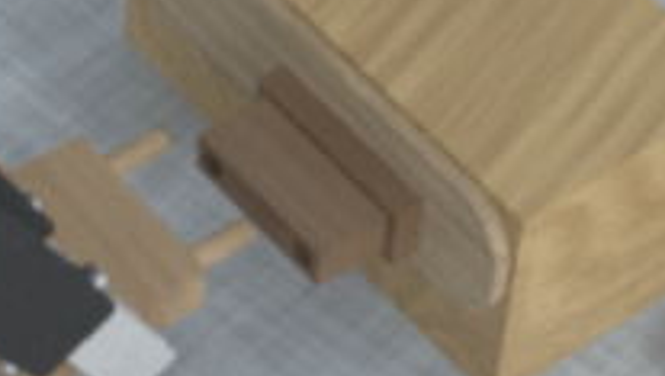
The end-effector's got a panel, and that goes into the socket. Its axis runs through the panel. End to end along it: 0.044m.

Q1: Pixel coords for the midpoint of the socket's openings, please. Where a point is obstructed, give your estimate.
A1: [257, 209]
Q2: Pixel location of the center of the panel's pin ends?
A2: [206, 182]
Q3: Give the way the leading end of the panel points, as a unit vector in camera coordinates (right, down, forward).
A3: [0.81, -0.45, 0.37]
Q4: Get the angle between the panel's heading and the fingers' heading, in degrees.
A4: 62
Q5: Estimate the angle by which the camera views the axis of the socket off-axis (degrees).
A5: 65
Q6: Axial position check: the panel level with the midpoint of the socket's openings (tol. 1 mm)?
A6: Yes
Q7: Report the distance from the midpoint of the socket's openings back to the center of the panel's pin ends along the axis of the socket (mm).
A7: 0
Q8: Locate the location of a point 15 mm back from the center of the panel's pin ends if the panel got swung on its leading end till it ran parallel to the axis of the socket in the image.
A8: [125, 228]
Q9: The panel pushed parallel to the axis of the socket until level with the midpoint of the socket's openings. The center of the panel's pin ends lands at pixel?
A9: [208, 181]
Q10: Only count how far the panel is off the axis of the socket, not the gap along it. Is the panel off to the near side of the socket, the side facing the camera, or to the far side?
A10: far
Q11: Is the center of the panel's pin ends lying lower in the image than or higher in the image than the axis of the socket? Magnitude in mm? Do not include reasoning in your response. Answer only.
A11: 7 mm higher
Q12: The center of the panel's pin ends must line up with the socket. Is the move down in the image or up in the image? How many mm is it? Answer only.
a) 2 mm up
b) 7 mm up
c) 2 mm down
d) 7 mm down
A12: d
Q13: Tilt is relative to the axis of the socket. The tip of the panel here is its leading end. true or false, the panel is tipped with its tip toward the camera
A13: true
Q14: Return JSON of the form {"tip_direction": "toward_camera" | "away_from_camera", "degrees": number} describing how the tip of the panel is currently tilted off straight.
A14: {"tip_direction": "toward_camera", "degrees": 2}
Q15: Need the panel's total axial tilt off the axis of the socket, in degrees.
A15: 2
